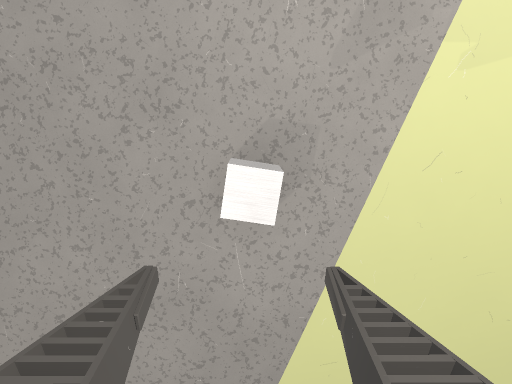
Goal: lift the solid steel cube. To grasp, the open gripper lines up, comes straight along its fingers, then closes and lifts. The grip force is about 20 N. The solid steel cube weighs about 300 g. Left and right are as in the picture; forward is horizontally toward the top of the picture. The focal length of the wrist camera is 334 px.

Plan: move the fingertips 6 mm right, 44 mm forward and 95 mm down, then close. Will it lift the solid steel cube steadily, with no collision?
No
